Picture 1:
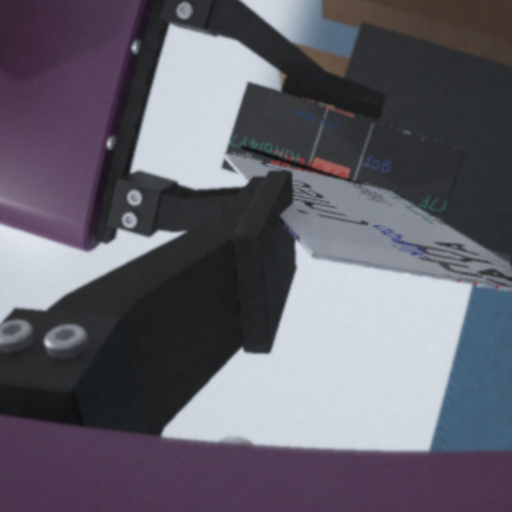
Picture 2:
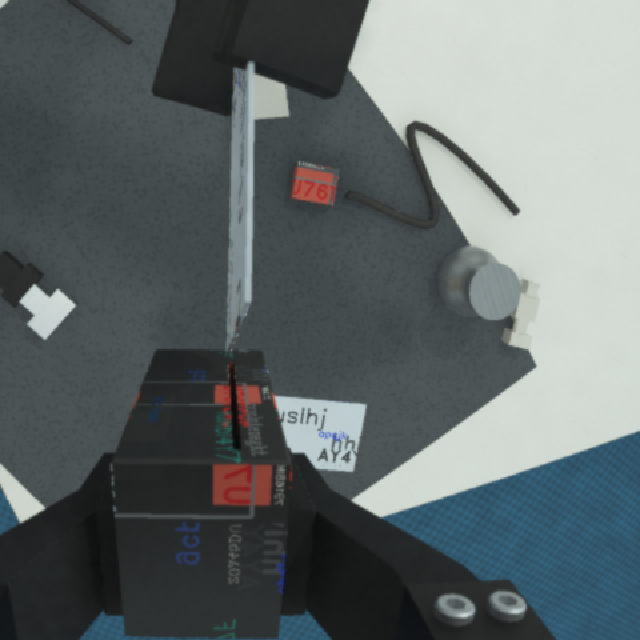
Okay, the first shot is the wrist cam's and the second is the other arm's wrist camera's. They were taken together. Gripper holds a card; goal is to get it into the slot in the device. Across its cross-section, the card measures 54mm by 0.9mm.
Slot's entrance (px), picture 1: x=322, y=172
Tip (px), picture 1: x=310, y=174
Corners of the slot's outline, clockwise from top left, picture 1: x=244, y=145, x=402, y=196, x=401, y=200, x=243, y=149
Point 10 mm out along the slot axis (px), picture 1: x=320, y=175
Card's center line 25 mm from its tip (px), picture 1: x=338, y=195
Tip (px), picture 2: x=235, y=335
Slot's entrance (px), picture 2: x=233, y=397
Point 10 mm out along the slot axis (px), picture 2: x=234, y=350
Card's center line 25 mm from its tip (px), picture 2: x=238, y=216
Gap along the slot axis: 13.7 mm
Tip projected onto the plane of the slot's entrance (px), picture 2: x=234, y=401
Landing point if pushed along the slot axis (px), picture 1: x=314, y=170
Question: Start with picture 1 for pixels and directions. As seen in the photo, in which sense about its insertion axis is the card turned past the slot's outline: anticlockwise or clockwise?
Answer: anticlockwise
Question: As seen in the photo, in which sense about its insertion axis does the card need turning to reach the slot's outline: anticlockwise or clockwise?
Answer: clockwise
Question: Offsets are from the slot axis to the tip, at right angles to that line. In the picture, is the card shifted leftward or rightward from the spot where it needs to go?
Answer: It's shifted leftward.
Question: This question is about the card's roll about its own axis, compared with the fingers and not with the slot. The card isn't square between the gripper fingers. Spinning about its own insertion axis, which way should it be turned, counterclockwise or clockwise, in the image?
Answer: counterclockwise
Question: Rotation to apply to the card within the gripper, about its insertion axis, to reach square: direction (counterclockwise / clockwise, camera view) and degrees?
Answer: counterclockwise, 17°
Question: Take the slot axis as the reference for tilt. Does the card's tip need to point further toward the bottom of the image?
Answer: Yes
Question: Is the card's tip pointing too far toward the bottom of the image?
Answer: No
